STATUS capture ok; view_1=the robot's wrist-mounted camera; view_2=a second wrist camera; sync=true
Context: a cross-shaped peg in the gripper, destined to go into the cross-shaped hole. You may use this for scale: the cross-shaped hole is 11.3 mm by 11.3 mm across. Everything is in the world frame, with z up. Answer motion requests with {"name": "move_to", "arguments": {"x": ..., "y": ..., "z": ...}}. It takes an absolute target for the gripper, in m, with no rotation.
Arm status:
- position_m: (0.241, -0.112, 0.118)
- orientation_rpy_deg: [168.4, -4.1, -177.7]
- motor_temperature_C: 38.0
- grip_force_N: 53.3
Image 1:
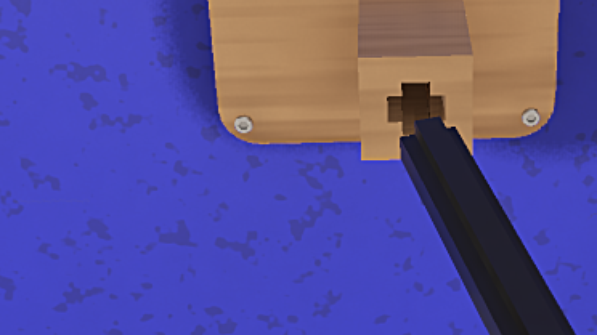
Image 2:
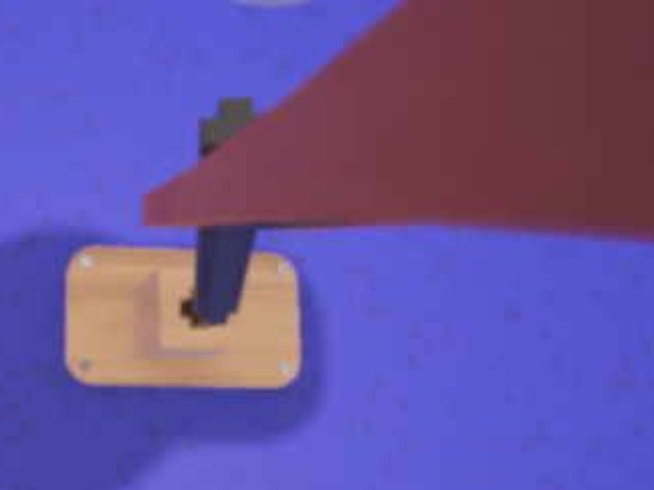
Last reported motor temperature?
38.0 C
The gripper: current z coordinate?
0.118
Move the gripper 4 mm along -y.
{"name": "move_to", "arguments": {"x": 0.241, "y": -0.116, "z": 0.118}}
